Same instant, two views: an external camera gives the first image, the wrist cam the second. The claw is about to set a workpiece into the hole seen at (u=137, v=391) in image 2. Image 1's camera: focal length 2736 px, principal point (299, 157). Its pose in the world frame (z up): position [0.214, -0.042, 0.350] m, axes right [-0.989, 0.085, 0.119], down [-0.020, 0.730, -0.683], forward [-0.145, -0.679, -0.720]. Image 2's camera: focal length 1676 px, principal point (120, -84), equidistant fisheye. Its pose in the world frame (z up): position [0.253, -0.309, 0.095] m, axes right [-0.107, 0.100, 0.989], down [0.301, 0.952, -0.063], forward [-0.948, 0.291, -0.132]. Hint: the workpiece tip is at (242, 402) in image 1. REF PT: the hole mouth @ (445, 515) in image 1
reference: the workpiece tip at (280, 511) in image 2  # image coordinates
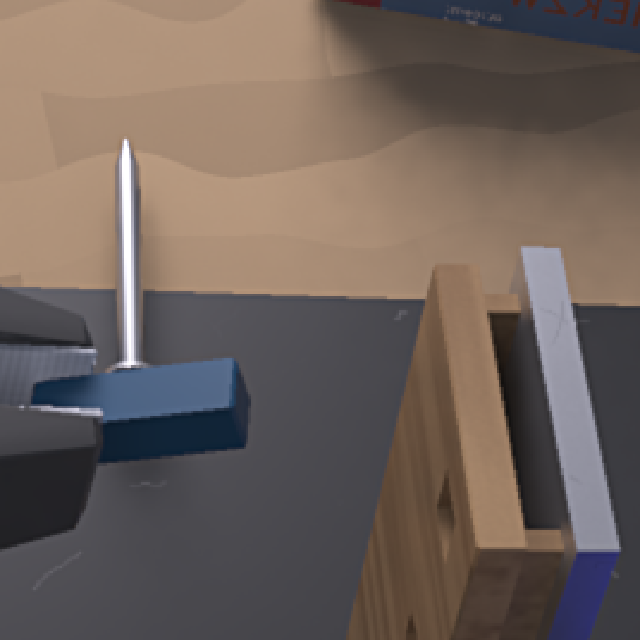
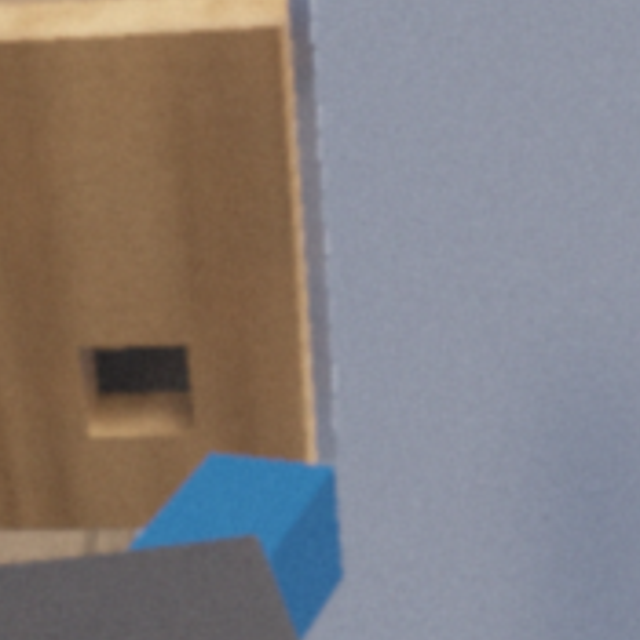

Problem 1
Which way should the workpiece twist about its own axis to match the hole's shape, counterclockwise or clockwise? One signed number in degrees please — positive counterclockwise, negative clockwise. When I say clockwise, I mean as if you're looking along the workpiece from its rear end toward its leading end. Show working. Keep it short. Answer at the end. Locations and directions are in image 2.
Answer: Across its leading end, its midline runs from (227, 505) to (334, 517)
Matched to the hole, that would run from (227, 503) to (334, 520)
So it's rolled about 3° counterclockwise
Answer: -3
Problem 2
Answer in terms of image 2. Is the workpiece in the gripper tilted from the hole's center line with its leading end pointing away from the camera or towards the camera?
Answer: Away
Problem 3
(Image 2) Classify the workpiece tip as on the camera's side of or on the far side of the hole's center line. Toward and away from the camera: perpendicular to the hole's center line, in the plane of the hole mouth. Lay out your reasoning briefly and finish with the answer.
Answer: Image 2: leading end at (280, 511), hole at (137, 391)
Image 1: leading end at (242, 402), hole at (445, 515)
Let g be the gap along the axis, d the offset away from image 2's camera, and s the offset to the right in image 2
s ≈ 10.5 mm
In image 2 it looks 5.9 mm out along the axis: 0.56 g + 0.82 d - 0.06 s = 5.9
In image 1 it looks 24.5 mm out along the axis: 0.98 g - 0.09 d - 0.18 s = 24.5
Solving: g = 26.0 mm, d = -9.8 mm
Answer: Camera's side
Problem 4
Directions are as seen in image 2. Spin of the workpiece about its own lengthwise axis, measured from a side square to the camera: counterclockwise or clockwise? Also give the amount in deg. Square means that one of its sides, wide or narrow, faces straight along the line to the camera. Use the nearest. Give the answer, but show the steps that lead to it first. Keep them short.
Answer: Across its leading end, its midline runs from (227, 505) to (334, 517)
Square to the camera, that would run from (233, 479) to (326, 544)
So it's rolled about 35° counterclockwise
Answer: Counterclockwise, 35 degrees
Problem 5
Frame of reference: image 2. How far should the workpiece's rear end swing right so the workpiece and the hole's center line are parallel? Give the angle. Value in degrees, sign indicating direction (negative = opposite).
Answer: 20
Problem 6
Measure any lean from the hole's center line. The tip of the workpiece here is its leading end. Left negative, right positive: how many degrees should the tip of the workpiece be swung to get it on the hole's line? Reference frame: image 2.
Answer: -20°
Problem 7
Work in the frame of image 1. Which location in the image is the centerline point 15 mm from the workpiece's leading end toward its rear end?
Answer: (123, 416)
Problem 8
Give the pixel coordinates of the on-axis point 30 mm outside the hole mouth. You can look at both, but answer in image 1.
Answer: (205, 515)
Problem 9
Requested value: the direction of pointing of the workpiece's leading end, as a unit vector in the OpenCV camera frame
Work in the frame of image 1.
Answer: [0.98, -0.13, -0.18]
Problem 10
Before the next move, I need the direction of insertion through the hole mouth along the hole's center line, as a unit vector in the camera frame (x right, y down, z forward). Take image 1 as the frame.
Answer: [0.99, 0.02, 0.14]
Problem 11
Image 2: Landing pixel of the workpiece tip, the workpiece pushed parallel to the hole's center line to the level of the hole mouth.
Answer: (288, 295)
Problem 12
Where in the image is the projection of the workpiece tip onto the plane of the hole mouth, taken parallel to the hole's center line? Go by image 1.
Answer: (453, 404)
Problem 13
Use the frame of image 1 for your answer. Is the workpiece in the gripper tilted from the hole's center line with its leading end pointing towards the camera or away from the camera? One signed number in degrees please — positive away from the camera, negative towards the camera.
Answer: -20
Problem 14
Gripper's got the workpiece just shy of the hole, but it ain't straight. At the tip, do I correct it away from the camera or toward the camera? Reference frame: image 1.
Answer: Away
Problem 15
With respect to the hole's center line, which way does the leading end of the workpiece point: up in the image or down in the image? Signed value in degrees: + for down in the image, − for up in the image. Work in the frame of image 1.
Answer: -6
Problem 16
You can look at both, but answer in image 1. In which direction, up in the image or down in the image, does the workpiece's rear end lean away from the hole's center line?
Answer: Down
